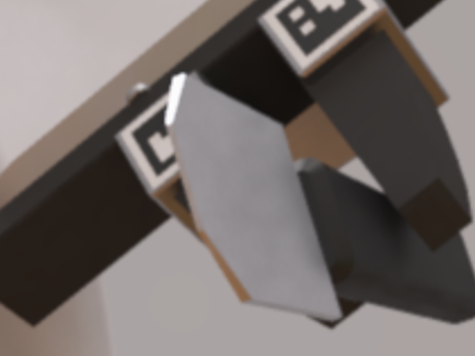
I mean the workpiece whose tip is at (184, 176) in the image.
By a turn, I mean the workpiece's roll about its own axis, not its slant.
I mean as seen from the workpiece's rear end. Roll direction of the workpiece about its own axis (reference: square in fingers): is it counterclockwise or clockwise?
counterclockwise
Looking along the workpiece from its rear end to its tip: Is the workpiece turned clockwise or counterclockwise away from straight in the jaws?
counterclockwise
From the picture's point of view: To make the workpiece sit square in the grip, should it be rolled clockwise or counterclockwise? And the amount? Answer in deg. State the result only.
counterclockwise, 19°
